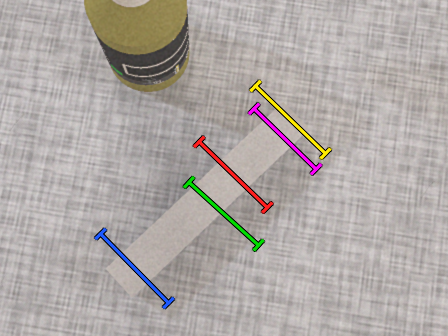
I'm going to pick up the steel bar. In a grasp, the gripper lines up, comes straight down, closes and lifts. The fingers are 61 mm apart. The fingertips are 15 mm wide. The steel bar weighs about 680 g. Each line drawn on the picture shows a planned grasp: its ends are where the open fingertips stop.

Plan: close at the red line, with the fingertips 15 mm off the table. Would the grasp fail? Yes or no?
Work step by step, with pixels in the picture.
Open fingertips: (199, 141) and (267, 207)
Way in: clear.
The fingers overlap it by 9 mm from their tips.
Width at the pads: 24 mm
Once gripped, the pads press on it head-on.
Weight: about 680 g
Center of mass: (209, 199), 22 mm horizontally from the middle of where it's gripped
The pads can hold that.
Answer: No
